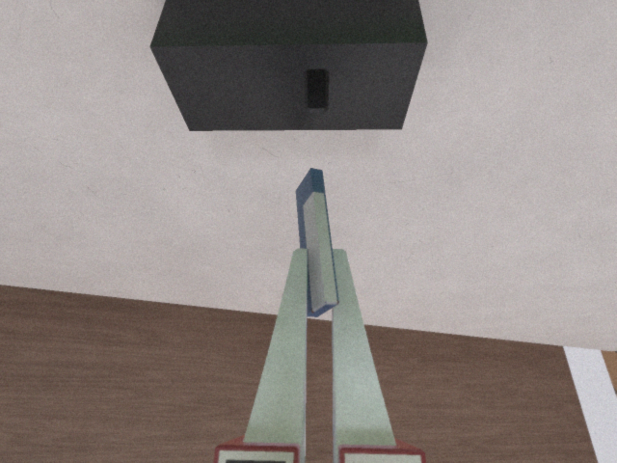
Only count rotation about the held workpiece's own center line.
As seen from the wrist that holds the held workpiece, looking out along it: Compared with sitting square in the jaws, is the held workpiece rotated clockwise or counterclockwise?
clockwise
